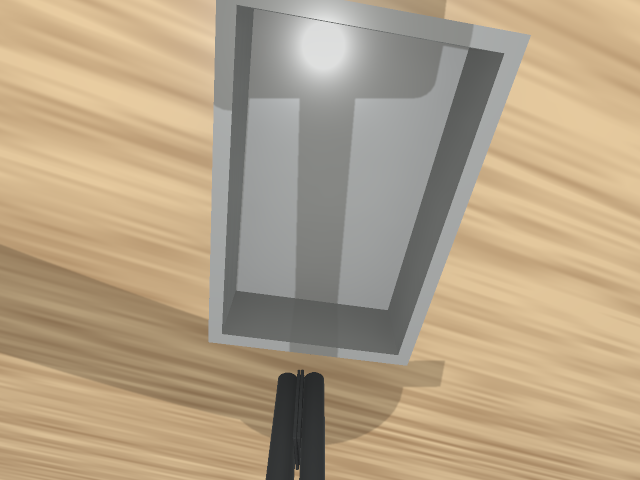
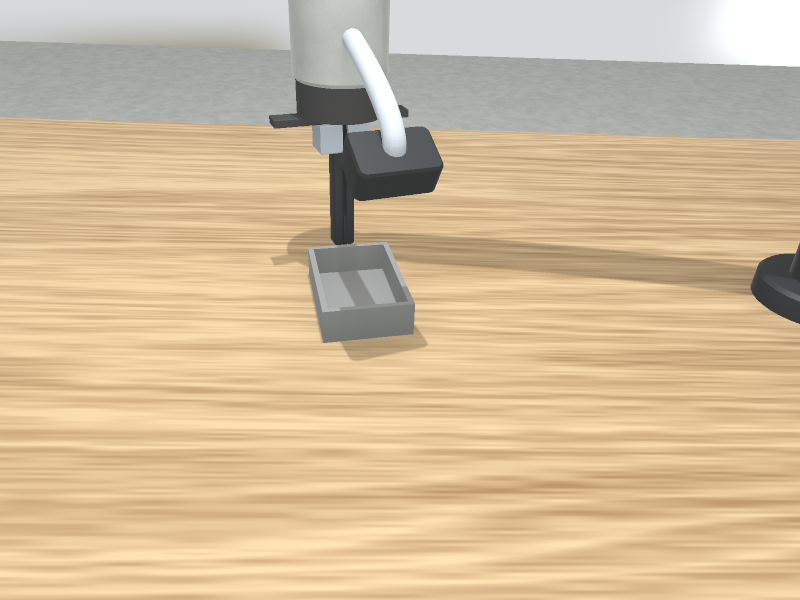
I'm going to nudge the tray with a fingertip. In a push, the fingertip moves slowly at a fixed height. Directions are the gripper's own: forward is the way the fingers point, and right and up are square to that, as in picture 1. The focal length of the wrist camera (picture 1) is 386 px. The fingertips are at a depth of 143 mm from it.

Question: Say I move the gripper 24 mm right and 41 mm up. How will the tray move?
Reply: It slides, and turns counterclockwise by about 15° (seen from above).
